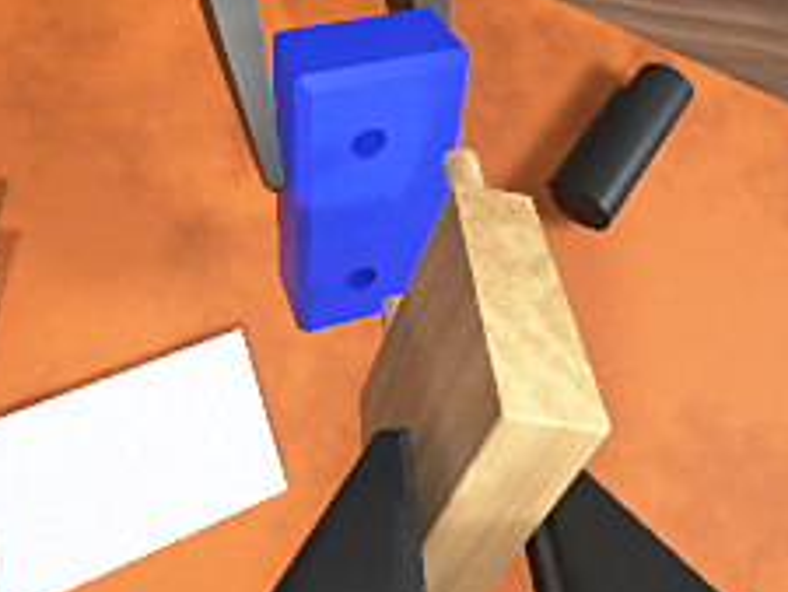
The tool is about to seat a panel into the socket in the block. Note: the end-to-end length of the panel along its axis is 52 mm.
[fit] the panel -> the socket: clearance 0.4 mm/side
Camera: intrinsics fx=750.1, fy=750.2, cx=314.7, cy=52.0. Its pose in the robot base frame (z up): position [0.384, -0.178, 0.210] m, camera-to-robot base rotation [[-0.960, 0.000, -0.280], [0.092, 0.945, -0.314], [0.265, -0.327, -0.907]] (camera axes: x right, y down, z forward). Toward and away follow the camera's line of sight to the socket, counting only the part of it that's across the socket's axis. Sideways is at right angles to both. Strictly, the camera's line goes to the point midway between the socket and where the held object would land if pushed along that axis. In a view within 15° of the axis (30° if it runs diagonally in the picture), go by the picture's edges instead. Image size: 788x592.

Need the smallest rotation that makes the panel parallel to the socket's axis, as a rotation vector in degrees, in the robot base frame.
[1, -11, 14]

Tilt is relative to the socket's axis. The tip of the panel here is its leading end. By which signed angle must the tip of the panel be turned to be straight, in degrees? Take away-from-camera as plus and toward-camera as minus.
-9°

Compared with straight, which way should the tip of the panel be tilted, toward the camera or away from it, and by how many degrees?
Toward the camera, 9°

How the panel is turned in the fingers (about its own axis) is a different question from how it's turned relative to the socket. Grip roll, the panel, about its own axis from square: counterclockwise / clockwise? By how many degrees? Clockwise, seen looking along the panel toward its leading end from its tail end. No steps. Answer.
Clockwise, 13°

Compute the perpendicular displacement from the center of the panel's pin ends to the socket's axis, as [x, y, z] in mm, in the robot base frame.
[6.3, 3.8, -4.1]

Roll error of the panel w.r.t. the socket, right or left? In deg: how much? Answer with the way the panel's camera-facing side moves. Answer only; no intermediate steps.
Right, 13°

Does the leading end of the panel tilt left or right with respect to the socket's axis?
Right

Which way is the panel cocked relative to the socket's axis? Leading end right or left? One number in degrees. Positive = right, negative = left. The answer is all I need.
16
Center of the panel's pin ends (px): x=425, y=236
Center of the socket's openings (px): x=364, y=216
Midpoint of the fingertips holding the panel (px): x=457, y=441
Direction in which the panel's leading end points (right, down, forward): [0.01, -0.52, 0.85]
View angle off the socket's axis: 50°
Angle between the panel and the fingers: 0°
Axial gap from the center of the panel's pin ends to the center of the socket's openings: 12.1 mm
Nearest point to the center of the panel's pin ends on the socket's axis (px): x=387, y=263
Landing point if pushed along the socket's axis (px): x=399, y=191
